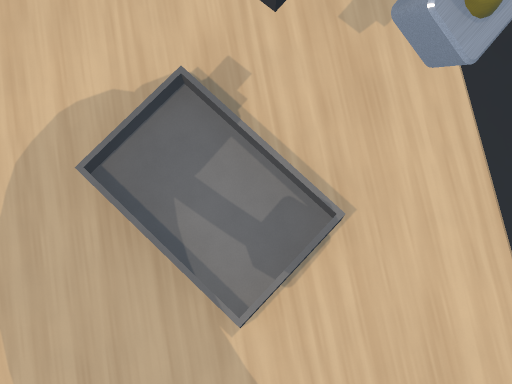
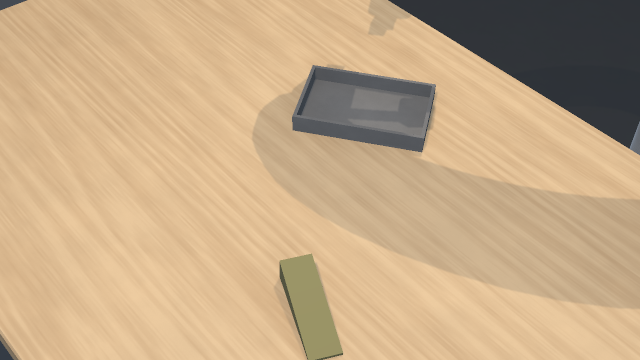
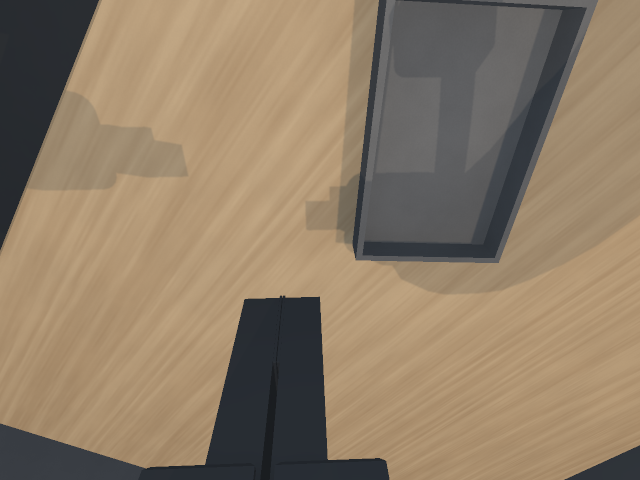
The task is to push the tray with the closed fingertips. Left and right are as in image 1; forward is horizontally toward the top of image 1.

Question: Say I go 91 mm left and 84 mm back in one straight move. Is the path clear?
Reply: Yes
